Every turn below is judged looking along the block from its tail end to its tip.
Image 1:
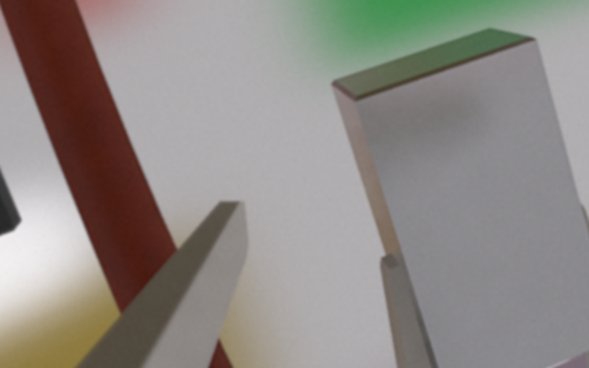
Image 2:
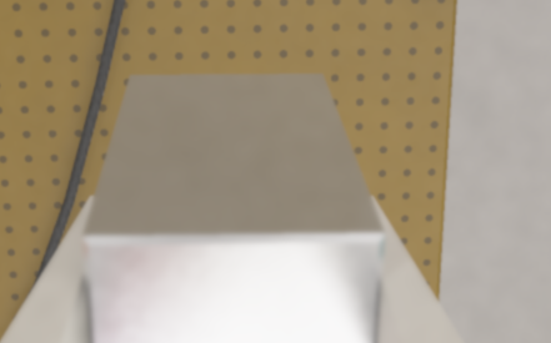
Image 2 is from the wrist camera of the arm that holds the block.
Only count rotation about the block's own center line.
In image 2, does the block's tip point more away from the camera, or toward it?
Away
